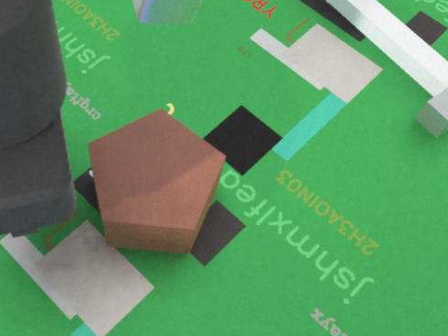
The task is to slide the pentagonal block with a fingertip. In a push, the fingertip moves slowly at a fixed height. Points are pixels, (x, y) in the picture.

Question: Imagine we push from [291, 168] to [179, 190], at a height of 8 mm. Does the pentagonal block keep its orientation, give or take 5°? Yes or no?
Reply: Yes
